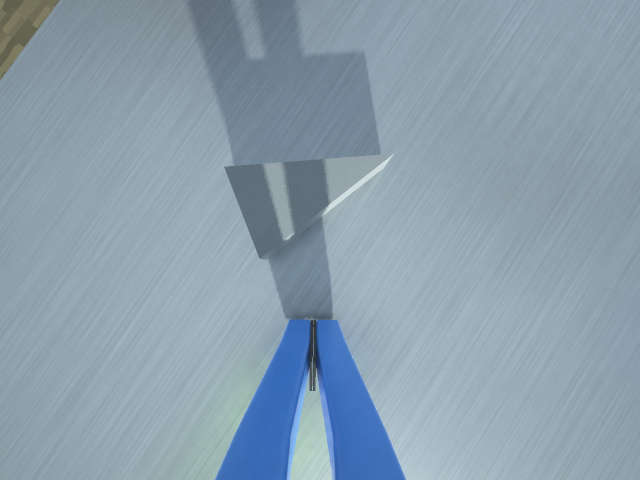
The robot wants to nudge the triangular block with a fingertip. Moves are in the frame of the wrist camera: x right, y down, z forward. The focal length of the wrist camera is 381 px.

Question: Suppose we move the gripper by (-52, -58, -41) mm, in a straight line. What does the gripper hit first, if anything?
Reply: Nothing
